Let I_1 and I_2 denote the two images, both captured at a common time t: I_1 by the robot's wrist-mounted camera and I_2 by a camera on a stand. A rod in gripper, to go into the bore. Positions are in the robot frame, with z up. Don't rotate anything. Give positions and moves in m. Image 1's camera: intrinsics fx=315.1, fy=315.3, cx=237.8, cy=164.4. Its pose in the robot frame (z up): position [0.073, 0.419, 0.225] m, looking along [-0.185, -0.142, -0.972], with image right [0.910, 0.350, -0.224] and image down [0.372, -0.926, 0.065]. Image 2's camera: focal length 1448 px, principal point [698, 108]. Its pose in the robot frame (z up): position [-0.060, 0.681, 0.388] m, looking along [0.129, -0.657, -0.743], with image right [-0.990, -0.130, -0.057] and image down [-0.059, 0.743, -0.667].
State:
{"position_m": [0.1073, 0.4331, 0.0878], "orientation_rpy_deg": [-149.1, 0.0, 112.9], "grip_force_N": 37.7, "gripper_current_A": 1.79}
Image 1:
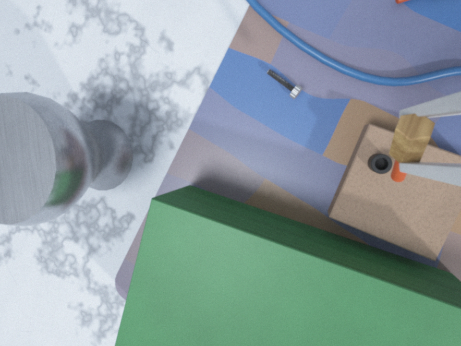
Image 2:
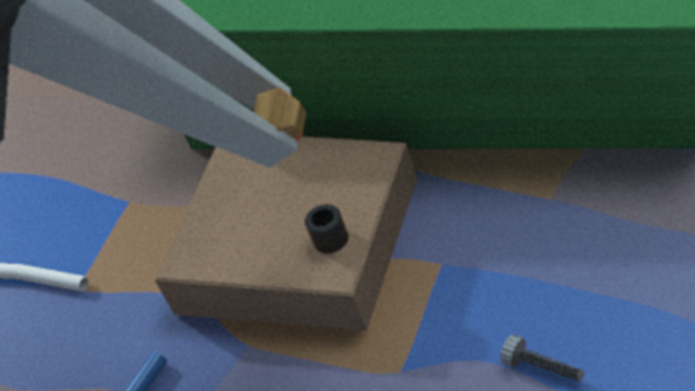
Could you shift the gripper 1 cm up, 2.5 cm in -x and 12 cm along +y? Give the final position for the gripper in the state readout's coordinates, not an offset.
[0.0823, 0.5531, 0.0978]
